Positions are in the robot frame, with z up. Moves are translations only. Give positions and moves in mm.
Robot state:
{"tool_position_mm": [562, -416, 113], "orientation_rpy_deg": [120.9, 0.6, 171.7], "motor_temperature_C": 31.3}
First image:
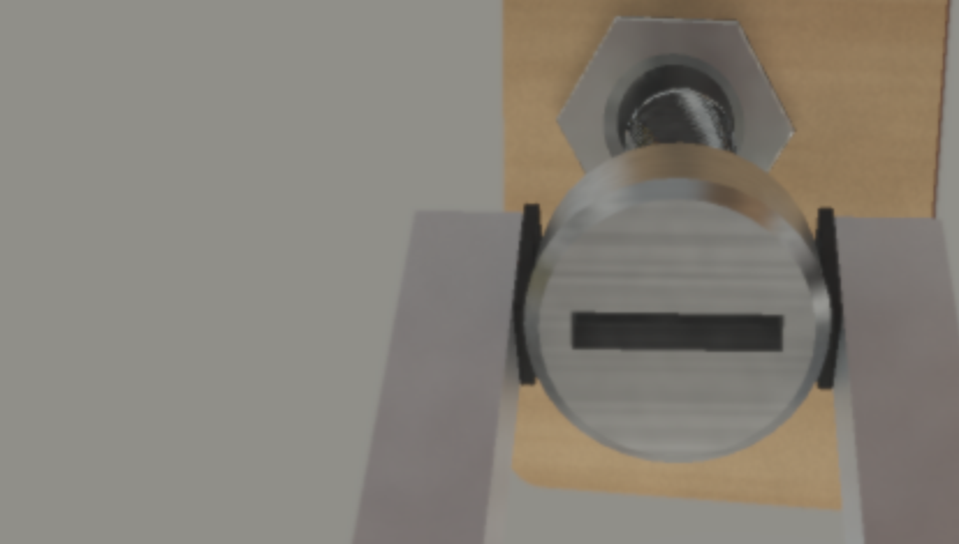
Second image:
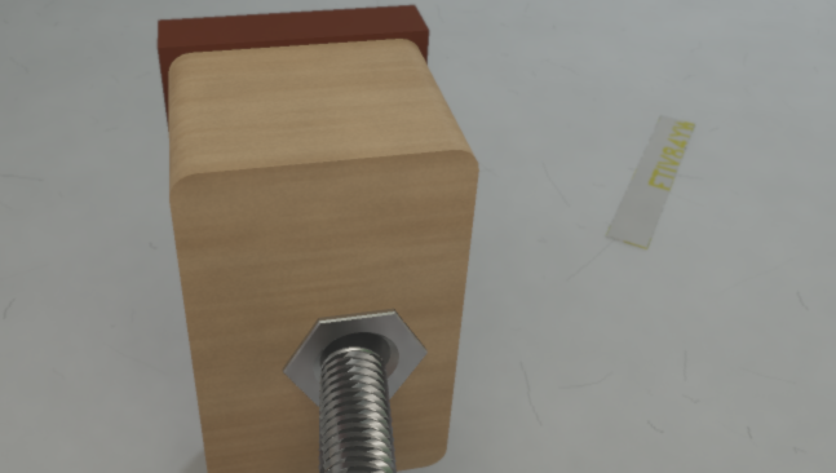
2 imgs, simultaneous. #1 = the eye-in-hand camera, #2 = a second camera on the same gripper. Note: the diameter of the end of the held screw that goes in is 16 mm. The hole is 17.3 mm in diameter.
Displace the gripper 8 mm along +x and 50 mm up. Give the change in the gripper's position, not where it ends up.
[8, 0, 50]
